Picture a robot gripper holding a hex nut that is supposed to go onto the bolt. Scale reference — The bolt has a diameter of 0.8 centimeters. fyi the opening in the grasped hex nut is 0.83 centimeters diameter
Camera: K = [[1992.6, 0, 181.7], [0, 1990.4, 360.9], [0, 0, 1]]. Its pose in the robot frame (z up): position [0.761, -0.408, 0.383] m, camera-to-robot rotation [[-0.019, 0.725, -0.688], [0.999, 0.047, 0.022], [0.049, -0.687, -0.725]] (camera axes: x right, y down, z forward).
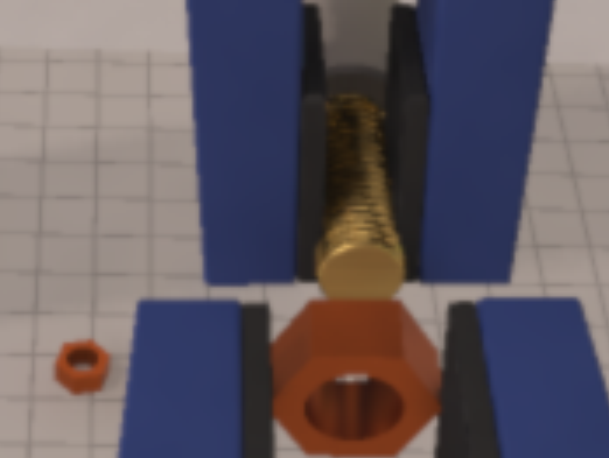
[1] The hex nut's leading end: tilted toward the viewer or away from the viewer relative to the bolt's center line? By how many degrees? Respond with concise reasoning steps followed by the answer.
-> Leading end at [351, 348]
10 mm back along its center line: [355, 438]
If it were straight, that would be at [357, 427]
The difference has a component of 10.9 px away from the viewer
At about 8.9 px/mm, that's 10.9 / 8.9 = 1.2 mm
Its rear end leans asin(1.2 / 10) = 7° that way, so its leading end points toward the viewer
Answer: Toward, 7°

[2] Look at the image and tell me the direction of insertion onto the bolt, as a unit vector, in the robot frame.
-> [-1.00, 0.00, -0.10]

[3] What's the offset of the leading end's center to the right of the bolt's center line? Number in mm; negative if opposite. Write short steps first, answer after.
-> Leading end at [351, 348], bolt at [361, 278]
Gap along the axis ≈ 9.6 mm
Pushed straight on, it lands at [346, 278]
Its miss has a component of 15.0 px to the left
Scale that way ≈ 11.27 px/mm
Offset = 15.0 / 11.27 = 1.3 mm
Answer: -1.3

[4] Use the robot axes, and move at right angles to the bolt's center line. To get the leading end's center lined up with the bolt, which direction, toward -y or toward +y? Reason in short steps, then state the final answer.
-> Move to the right ≈ 1.3 mm, along [-0.02, 0.99, 0.17]
Move away from the viewer ≈ 0.1 mm, along [0.09, 0.17, -0.98]
y: 1.3 × 0.99 + 0.1 × 0.17 = 1.3 mm
Answer: +y

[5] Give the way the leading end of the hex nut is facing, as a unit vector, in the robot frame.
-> [-1.00, 0.01, 0.03]

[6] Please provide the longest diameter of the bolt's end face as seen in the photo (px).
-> 86 px

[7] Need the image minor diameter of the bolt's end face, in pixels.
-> 67 px

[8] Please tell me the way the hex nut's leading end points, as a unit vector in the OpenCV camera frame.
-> [0.03, -0.74, 0.67]
